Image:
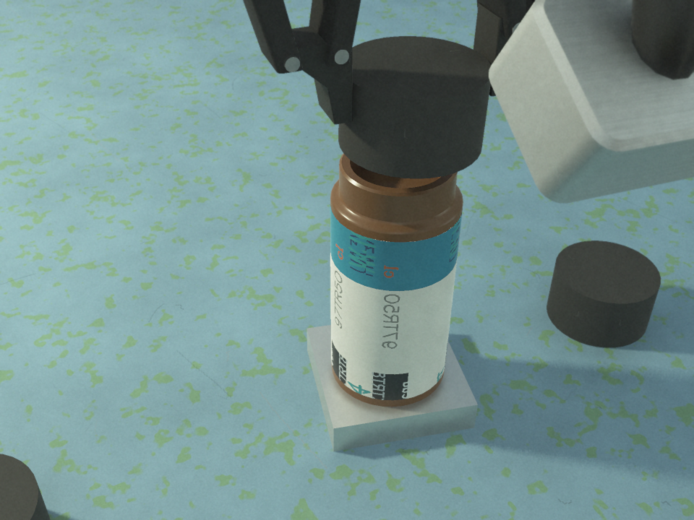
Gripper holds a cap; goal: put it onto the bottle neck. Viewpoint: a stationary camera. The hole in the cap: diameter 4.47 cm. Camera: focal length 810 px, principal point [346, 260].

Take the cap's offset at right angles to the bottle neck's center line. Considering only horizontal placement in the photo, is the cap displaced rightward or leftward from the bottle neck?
It's displaced rightward.
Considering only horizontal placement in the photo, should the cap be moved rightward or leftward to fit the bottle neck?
It should be moved leftward.
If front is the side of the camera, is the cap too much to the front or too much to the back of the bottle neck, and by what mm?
Too much to the front, 9.4 mm.
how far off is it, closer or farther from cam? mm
closer, 9.4 mm
